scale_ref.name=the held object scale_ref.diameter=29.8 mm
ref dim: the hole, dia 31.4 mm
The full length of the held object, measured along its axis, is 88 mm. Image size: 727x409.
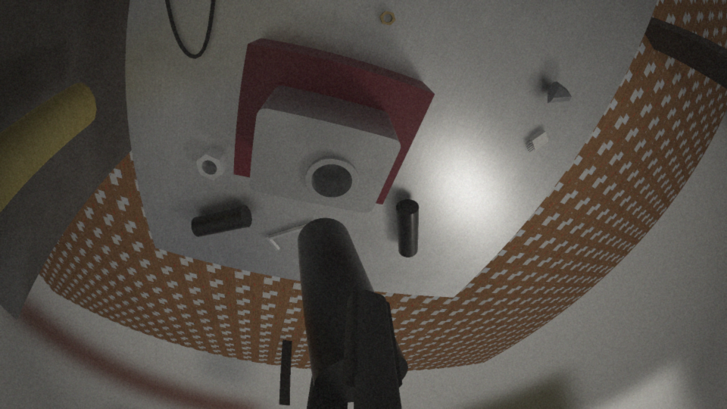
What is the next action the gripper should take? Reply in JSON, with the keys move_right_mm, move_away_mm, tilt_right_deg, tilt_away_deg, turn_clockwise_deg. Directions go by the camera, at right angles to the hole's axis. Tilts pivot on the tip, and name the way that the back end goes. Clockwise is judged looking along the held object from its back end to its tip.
{"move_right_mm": 3.6, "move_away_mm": 7.1, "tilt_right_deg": -8, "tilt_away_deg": 19, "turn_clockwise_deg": 0}

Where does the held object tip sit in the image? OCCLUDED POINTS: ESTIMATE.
(323, 241)

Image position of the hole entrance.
(331, 181)

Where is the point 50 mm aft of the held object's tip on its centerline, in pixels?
(339, 301)

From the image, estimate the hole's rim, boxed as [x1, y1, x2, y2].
[311, 164, 352, 197]

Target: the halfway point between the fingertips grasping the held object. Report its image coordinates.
(348, 337)

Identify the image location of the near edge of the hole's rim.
(332, 164)

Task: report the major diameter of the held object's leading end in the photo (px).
53 px

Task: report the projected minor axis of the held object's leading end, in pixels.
45 px

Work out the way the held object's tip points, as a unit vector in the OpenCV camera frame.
[-0.26, -0.37, 0.89]

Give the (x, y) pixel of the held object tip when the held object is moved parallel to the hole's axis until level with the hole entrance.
(327, 173)

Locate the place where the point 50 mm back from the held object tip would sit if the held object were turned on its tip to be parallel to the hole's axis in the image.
(322, 324)

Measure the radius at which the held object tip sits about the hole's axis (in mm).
8 mm
